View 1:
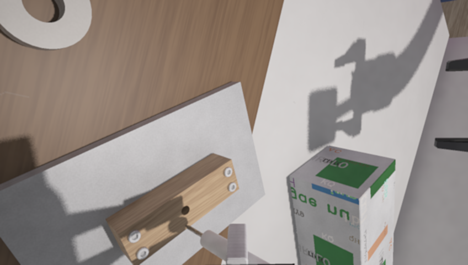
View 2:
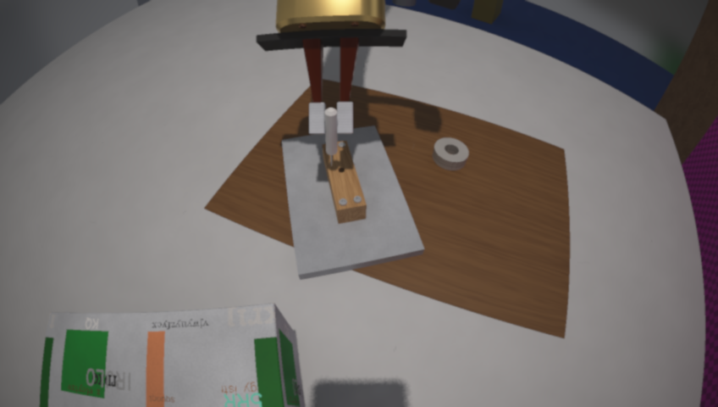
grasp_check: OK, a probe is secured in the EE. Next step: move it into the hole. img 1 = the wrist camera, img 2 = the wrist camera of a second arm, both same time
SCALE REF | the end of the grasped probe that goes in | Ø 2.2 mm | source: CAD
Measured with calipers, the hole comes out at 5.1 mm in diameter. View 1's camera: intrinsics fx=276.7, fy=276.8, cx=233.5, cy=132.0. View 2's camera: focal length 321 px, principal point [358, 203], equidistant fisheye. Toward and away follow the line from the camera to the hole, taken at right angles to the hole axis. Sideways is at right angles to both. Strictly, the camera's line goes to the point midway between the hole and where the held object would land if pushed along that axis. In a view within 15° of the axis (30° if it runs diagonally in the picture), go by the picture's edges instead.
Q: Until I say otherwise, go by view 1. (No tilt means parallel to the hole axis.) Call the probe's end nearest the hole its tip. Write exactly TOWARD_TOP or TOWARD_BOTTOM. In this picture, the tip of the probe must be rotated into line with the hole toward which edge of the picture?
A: TOWARD_TOP

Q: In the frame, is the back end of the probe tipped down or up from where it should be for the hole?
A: up

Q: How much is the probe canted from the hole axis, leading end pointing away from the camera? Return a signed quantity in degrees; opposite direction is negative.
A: 0

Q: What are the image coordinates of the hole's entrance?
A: [185, 210]

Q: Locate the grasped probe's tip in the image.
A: [185, 225]

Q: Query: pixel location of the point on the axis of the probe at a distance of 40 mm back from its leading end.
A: [238, 257]

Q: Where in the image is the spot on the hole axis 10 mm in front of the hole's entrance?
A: [196, 217]

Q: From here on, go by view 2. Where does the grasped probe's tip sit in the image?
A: [332, 167]

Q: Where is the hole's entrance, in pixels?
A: [341, 170]

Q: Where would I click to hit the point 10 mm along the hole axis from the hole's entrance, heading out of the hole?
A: [341, 161]

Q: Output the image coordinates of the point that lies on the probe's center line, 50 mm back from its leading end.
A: [331, 118]

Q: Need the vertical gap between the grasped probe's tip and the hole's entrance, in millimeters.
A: 1.2 mm

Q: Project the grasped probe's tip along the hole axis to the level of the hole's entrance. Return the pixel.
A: [332, 168]

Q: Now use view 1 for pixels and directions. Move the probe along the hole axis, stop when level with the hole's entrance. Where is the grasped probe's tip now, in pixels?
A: [183, 224]
